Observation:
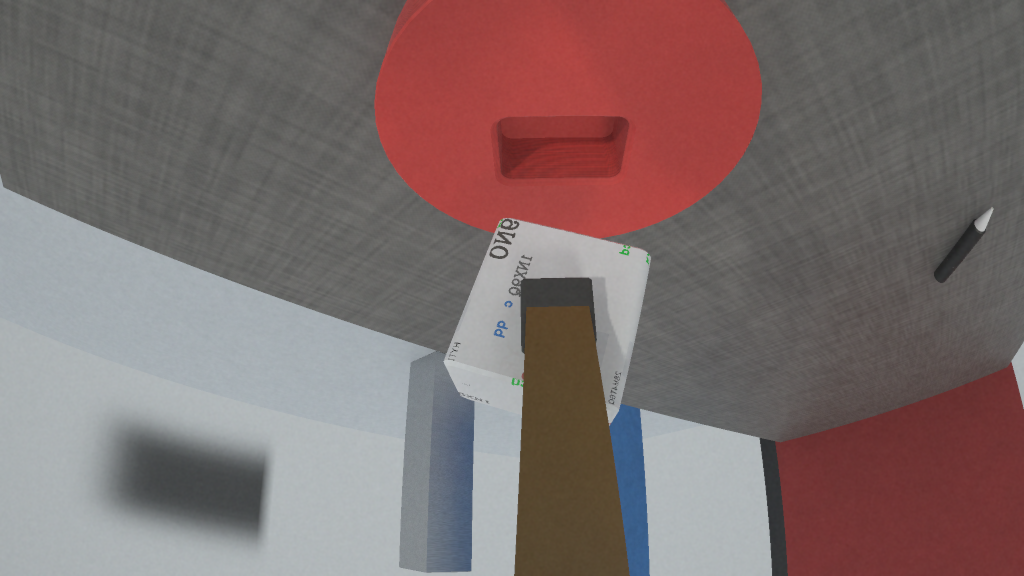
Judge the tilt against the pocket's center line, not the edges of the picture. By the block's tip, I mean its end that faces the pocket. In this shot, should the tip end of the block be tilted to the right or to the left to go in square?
It should be tilted to the left.

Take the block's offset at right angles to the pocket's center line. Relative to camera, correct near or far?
Far

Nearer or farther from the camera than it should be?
nearer

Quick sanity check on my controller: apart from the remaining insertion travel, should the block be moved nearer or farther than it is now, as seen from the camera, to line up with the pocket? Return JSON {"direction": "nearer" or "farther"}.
{"direction": "farther"}
